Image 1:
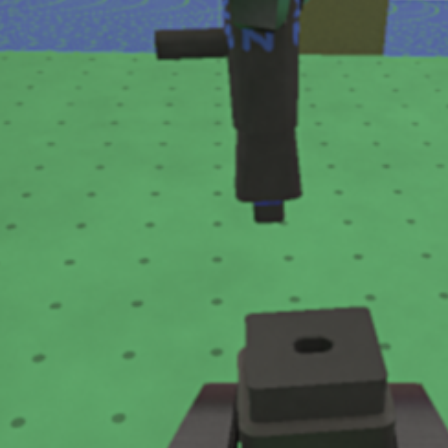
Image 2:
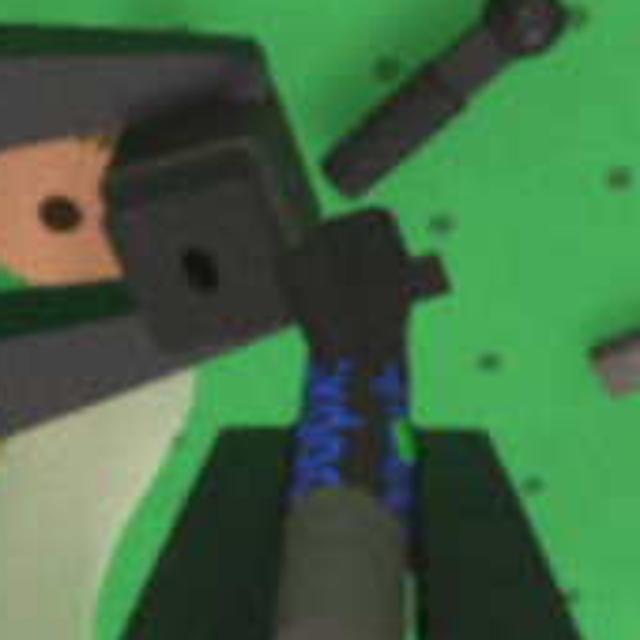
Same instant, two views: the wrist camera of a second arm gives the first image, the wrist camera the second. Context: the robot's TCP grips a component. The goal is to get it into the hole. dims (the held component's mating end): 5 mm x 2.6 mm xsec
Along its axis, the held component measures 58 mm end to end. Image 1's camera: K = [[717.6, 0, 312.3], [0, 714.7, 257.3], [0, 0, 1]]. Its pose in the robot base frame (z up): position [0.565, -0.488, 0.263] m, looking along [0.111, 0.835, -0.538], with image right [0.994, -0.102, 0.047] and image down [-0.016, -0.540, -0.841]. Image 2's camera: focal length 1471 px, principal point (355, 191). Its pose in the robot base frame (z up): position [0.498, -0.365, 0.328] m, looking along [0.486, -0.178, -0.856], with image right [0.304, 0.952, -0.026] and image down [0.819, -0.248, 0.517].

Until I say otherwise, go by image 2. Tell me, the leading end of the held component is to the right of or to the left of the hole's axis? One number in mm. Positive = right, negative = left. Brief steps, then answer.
Leading end at (366, 227), hole at (199, 271)
Gap along the axis ≈ 8.6 mm
Pushed straight in, it lands at (369, 186)
Its miss has a component of 154.4 px right
Scale that way ≈ 9.54 px/mm
Offset = 154.4 / 9.54 = 16.2 mm
Answer: 16.2

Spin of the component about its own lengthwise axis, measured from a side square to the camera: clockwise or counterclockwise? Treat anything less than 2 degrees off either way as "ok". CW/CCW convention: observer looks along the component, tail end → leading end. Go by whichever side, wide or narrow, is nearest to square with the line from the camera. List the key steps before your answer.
Across its leading end, its midline runs from (354, 231) to (379, 224)
Square to the camera, that would run from (353, 226) to (380, 228)
So it's rolled about 22° counterclockwise
Answer: Counterclockwise

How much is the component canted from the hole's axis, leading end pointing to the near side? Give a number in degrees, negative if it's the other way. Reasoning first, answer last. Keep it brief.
If it were straight, the component would be seen about 30° from end-on
It's seen about 30° from end-on
Its tail end leans 30 - 30 = 0°
Answer: 0

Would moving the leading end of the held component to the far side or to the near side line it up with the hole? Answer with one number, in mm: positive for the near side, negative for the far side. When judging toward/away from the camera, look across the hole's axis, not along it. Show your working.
Image 2: leading end at (366, 227), hole at (199, 271)
Image 1: leading end at (269, 219), hole at (312, 344)
Let g be the gap along the axis, d the offset away from image 2's camera, and s the offset to the right in image 2
s ≈ 16.2 mm
In image 2 it looks -8.0 mm out along the axis: 0.54 g + 0.84 d - 0.08 s = -8.0
In image 1 it looks 19.4 mm out along the axis: 0.77 g - 0.23 d + 0.59 s = 19.4
Solving: g = 8.7 mm, d = -13.6 mm
Answer: -13.6

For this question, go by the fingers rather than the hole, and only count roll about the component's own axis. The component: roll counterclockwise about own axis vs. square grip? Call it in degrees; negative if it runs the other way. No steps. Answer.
20

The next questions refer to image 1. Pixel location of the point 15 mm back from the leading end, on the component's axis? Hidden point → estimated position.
(265, 129)

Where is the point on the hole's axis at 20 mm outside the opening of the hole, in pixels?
(312, 219)

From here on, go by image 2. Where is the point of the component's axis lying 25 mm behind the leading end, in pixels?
(357, 377)

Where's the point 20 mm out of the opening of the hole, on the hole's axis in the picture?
(171, 381)

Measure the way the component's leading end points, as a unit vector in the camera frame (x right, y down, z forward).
[0.04, -0.48, 0.88]

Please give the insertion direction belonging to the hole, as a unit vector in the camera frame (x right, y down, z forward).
[0.04, -0.48, 0.88]

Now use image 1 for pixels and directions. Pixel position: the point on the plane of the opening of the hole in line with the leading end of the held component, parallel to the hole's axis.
(271, 265)

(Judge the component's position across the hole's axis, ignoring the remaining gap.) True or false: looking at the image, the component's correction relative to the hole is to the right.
True
